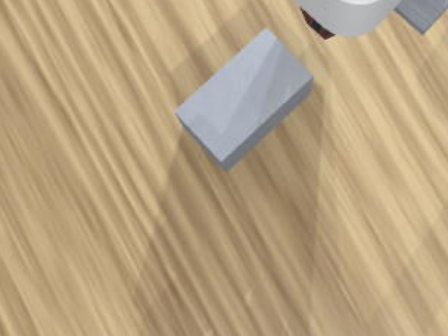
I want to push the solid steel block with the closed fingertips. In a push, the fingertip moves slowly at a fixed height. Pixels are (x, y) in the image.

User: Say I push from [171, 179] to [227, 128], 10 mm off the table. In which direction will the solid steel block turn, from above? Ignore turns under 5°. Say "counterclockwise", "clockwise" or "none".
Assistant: none
